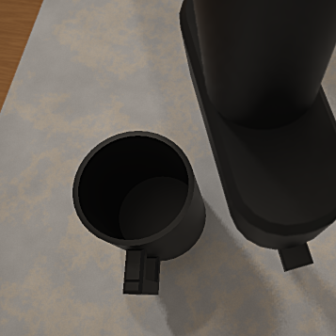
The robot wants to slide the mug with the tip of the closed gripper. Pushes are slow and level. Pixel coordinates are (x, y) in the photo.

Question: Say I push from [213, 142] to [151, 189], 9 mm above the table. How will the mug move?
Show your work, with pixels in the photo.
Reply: In the photo, it goes mostly left.
The center of mass is at [151, 213]. Projected to the push's height, it's at [158, 220].
The push's line passes above the center of mass.
Pushing left, above the center of mass, turns it counterclockwise.
Answer: It slides, and turns counterclockwise by about 35° (seen from above).
